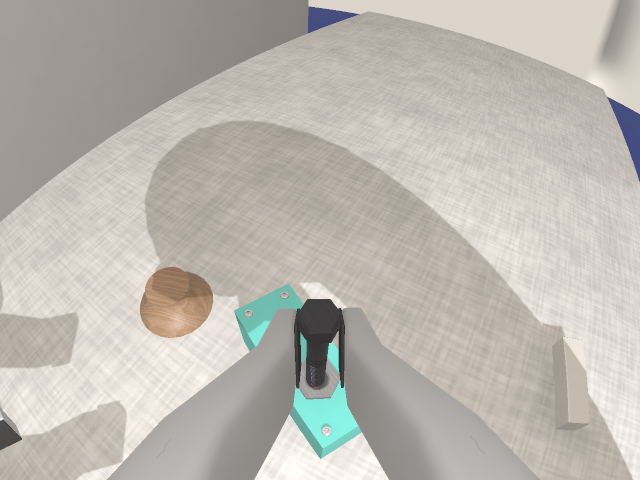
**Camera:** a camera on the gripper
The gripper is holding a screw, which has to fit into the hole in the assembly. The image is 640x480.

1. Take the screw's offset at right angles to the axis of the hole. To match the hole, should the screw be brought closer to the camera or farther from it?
Farther

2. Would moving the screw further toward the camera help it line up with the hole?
No

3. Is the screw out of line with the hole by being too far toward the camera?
Yes

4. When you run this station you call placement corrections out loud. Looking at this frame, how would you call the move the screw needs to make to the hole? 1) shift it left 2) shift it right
2

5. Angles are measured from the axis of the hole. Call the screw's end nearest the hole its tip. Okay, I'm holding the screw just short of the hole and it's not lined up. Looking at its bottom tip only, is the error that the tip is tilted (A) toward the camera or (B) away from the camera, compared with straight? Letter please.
A

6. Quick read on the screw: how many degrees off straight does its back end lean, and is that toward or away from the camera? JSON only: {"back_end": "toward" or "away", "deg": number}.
{"back_end": "away", "deg": 2}

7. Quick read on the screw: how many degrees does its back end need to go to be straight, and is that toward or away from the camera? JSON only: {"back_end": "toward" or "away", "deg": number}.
{"back_end": "toward", "deg": 2}
